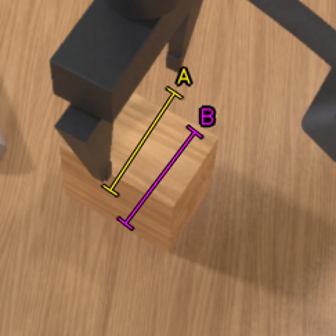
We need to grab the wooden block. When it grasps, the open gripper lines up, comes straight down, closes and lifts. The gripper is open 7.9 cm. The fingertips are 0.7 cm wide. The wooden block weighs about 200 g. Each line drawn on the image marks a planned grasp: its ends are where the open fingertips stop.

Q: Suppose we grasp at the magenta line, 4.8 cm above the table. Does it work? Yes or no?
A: Yes
